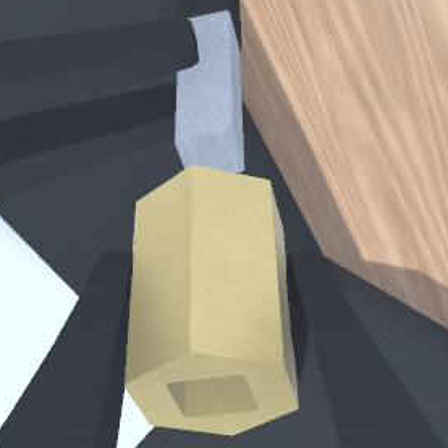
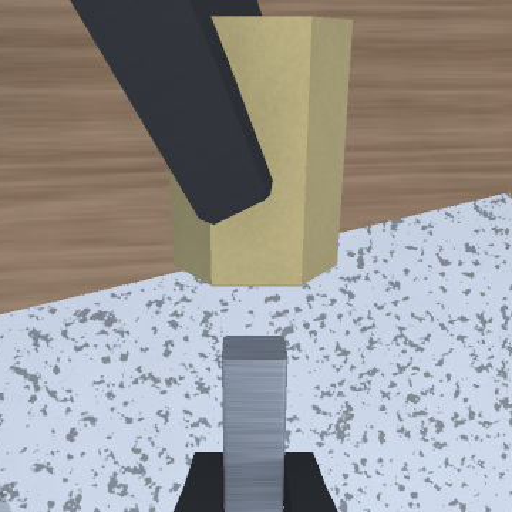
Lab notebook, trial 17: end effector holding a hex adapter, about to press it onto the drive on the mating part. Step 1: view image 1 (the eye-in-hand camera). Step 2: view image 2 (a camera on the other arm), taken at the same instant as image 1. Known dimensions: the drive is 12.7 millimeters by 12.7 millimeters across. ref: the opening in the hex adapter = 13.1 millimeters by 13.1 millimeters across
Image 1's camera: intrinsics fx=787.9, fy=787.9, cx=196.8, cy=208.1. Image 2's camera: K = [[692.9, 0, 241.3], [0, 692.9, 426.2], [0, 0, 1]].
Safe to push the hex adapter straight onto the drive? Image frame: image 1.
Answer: Yes. It's lined up and straight, so guide it straight on.
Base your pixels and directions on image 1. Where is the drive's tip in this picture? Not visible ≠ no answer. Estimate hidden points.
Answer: (210, 156)
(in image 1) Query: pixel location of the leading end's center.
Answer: (211, 214)
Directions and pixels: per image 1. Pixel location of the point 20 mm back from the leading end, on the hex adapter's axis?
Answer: (211, 298)
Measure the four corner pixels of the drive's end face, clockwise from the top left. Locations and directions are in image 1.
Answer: (173, 140), (233, 130), (245, 171), (189, 180)
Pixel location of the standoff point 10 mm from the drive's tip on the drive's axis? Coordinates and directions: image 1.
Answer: (210, 191)
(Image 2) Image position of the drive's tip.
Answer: (254, 347)
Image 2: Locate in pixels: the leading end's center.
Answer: (255, 266)
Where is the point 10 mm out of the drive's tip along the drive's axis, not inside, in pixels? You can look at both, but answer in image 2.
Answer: (254, 298)
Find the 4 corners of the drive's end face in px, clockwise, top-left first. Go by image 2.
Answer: (223, 335), (284, 335), (288, 359), (221, 359)
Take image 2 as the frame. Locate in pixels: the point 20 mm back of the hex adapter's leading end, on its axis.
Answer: (256, 152)
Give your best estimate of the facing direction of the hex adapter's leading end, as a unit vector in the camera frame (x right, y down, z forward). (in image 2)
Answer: [0.00, 0.88, 0.47]
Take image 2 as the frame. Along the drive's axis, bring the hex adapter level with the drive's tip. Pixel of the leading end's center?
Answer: (254, 347)
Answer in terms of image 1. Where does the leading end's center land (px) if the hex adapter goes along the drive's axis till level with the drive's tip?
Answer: (210, 156)
